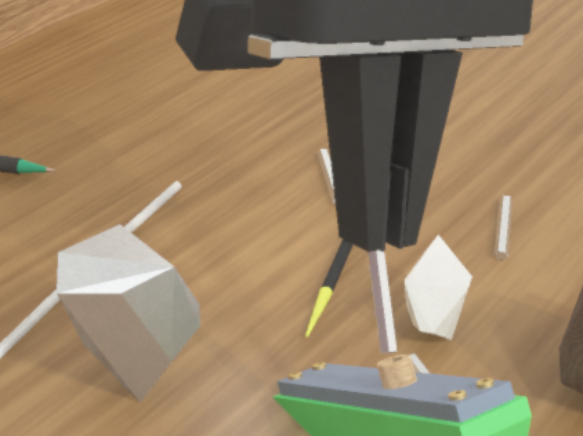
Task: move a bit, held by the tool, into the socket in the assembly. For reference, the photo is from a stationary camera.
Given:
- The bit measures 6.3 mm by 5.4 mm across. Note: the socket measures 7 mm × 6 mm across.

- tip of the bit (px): [388, 352]
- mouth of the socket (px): [393, 359]
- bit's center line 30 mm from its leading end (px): [377, 266]
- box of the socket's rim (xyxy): [384, 356, 402, 362]
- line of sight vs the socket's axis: 77°
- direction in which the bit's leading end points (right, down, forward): [0.12, 0.99, -0.04]
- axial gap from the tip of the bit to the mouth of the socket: 3 mm
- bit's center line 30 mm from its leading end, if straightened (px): [365, 269]
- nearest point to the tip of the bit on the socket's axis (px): [391, 352]
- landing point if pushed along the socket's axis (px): [390, 359]

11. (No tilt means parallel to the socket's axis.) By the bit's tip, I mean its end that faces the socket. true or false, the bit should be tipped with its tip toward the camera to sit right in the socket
false

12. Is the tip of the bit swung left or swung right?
It's swung left.

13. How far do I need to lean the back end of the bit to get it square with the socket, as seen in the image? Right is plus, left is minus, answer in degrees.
-8°

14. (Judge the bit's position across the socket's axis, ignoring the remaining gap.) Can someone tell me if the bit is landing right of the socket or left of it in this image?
It's landing left of it.

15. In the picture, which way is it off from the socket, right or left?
left

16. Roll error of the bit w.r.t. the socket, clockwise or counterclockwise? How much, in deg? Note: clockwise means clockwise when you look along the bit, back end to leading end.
Unclear from this view: somewhere between 14° clockwise and 22° counterclockwise. I'd look again from closer, or from another side.
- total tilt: 10°
